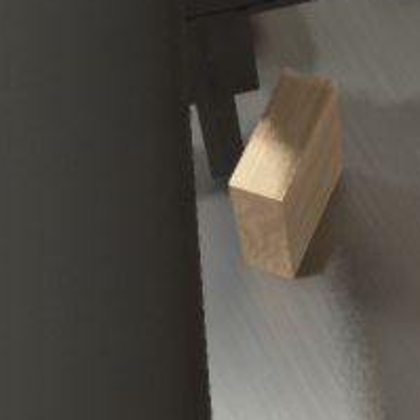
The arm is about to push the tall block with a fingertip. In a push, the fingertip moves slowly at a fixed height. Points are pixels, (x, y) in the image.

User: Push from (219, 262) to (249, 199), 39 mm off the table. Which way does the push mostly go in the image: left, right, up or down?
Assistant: up

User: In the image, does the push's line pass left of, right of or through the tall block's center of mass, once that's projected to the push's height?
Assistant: Left of it

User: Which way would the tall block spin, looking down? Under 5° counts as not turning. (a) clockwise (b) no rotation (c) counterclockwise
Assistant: a
